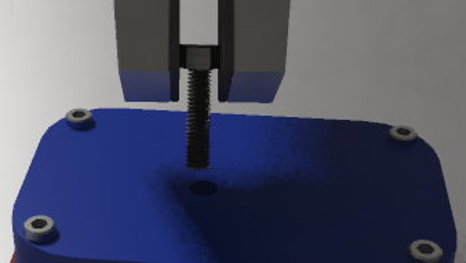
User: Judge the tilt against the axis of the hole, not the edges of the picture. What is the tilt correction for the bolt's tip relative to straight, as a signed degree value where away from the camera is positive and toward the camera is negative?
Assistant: +24°
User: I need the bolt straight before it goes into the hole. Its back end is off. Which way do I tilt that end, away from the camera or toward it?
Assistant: Toward the camera.
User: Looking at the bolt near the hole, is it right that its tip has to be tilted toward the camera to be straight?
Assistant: No
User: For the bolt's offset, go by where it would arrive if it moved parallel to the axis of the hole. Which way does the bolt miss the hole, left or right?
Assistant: left
